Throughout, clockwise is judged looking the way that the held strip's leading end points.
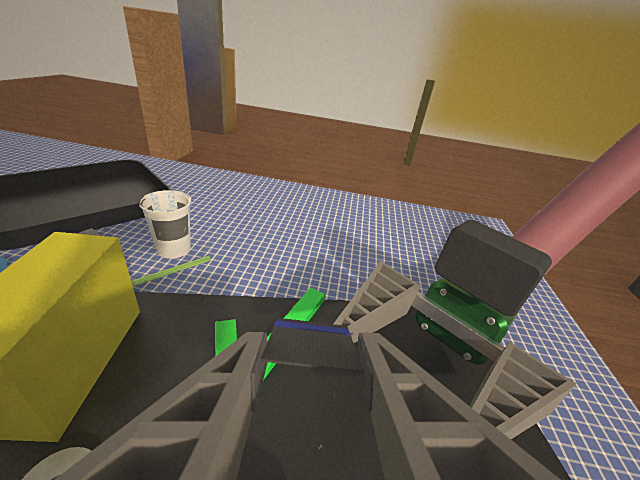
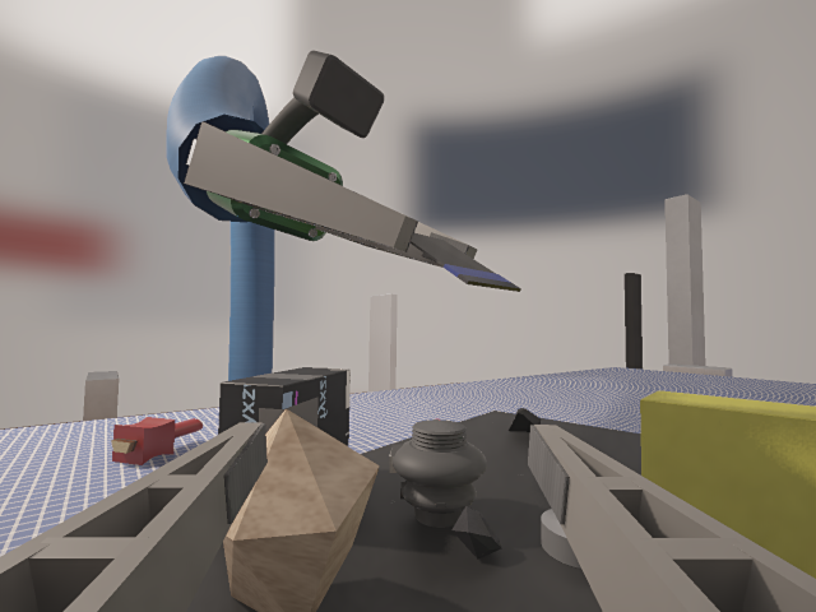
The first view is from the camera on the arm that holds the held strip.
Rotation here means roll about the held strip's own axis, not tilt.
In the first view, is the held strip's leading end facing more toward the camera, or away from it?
away

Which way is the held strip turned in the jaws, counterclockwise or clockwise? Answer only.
clockwise

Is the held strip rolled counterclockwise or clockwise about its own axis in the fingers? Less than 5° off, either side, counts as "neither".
clockwise
